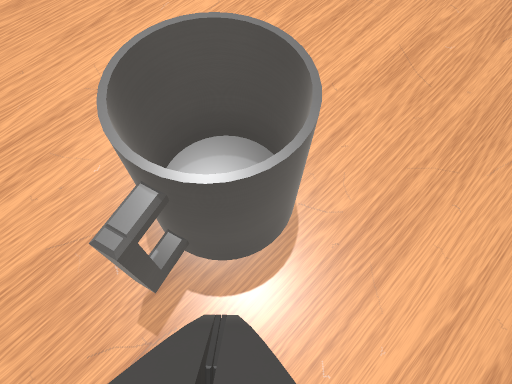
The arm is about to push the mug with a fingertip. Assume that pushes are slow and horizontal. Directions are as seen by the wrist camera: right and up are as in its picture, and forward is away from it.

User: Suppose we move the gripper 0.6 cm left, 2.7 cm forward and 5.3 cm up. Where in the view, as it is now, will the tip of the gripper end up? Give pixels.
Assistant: [214, 177]

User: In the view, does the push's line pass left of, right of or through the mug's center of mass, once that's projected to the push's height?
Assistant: Through it

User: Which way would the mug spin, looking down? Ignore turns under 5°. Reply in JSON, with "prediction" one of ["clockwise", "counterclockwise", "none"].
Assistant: {"prediction": "none"}

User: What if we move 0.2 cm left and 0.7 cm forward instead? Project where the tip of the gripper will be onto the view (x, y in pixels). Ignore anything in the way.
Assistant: [217, 315]

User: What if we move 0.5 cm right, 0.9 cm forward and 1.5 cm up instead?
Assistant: [238, 276]
